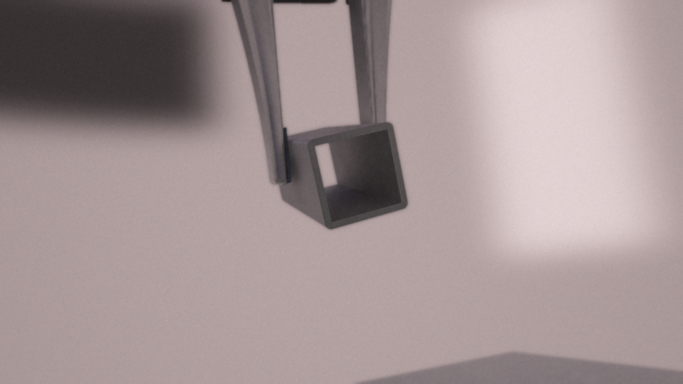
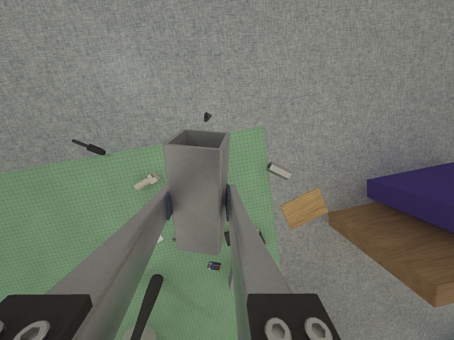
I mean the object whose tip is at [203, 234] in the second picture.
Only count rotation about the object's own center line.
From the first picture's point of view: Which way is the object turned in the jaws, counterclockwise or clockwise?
counterclockwise
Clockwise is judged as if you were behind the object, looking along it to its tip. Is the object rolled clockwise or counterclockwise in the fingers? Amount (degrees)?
clockwise, 9.7 degrees
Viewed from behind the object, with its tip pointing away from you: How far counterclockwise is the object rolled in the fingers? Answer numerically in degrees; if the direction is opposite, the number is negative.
-9.7
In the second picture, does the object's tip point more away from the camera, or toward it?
away
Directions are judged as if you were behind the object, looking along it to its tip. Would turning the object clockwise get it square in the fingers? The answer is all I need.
no
